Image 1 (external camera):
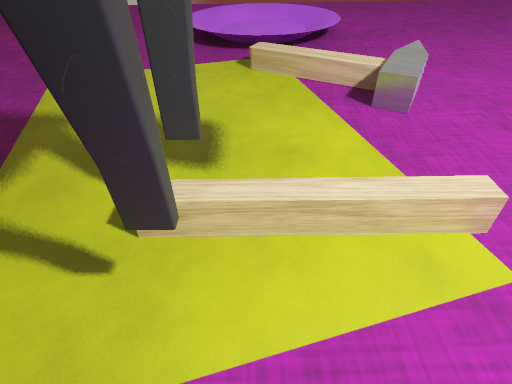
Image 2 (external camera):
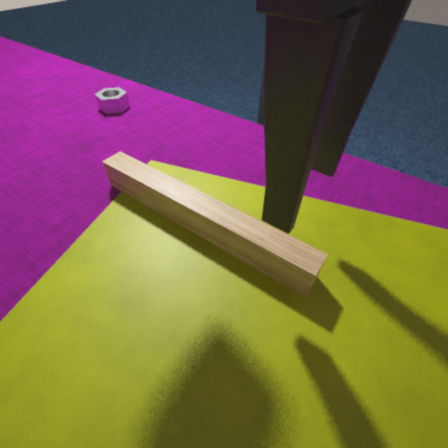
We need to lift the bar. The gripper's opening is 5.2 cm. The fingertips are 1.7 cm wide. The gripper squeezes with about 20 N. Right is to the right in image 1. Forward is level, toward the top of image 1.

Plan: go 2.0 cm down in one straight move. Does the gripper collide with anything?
No.
